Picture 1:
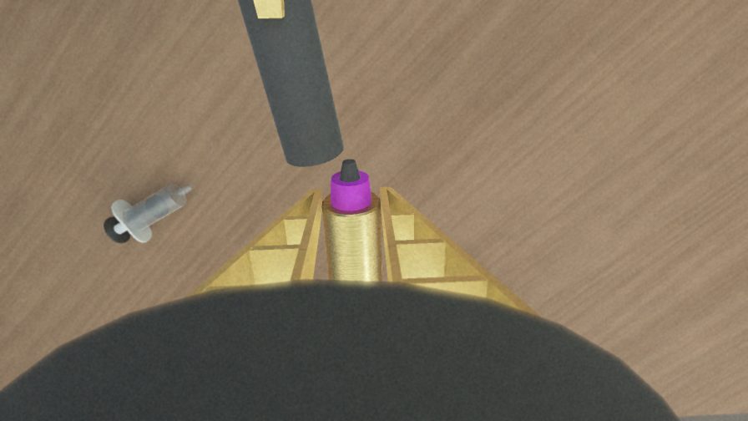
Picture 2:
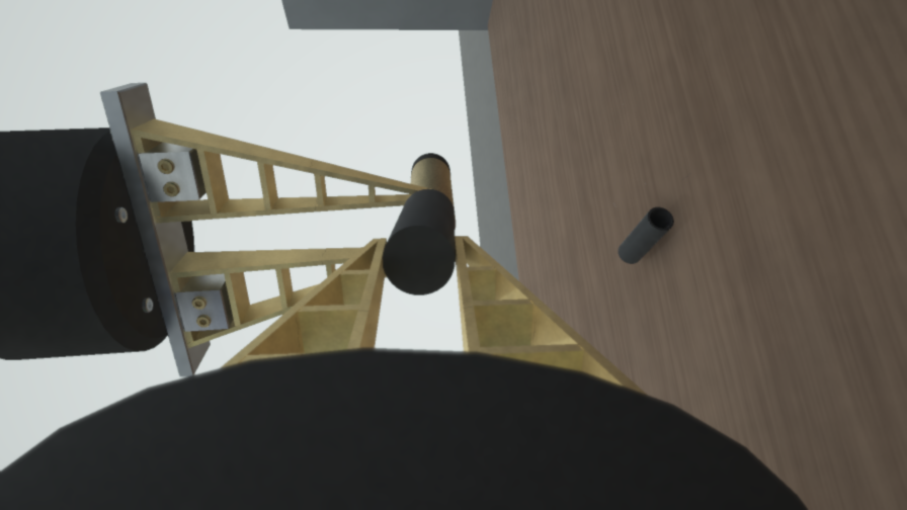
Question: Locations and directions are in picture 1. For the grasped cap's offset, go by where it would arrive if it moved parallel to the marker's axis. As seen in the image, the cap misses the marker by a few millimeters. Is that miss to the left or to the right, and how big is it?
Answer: To the left, 10.5 mm
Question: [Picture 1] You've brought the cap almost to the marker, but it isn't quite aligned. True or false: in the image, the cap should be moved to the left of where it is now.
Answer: False
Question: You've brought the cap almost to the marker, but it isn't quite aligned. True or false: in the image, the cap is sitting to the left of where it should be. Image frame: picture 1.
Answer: True
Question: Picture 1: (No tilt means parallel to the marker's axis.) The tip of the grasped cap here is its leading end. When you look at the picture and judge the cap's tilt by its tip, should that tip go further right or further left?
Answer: The tip should go further left.
